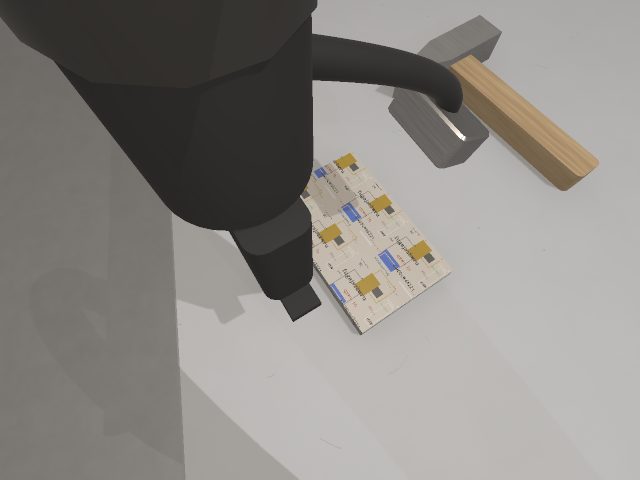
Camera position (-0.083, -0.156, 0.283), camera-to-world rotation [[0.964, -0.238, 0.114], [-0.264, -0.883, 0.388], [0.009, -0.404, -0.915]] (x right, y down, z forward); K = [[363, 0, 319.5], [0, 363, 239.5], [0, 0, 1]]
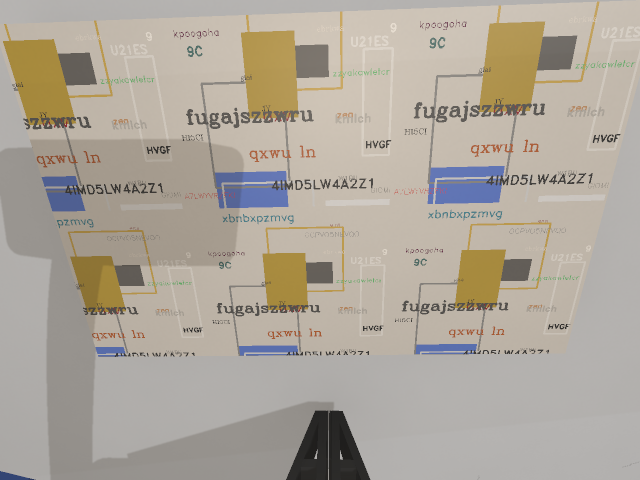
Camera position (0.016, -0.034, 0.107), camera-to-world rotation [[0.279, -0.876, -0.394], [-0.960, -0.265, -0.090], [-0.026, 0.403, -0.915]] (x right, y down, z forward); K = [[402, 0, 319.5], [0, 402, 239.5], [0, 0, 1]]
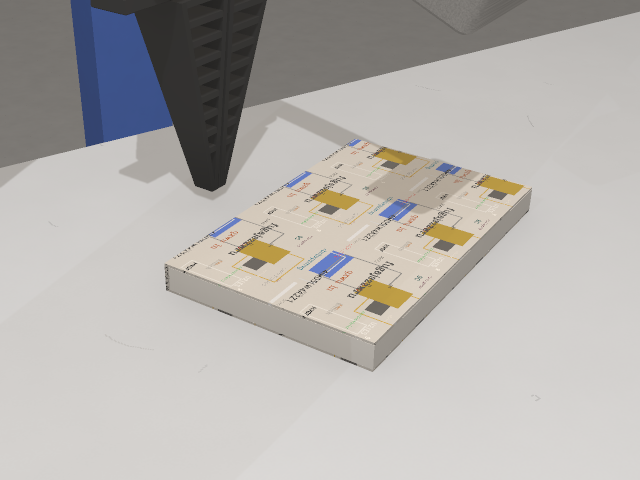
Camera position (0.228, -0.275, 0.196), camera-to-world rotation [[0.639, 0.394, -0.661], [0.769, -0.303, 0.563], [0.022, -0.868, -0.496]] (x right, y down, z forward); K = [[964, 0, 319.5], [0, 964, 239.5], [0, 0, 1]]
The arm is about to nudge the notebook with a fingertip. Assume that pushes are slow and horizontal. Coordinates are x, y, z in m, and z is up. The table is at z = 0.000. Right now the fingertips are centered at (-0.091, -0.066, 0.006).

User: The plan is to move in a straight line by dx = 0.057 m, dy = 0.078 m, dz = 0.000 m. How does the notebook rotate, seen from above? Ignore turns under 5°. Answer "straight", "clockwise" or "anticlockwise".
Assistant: clockwise

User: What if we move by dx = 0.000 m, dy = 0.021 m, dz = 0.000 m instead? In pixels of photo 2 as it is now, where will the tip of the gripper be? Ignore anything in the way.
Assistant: (269, 407)
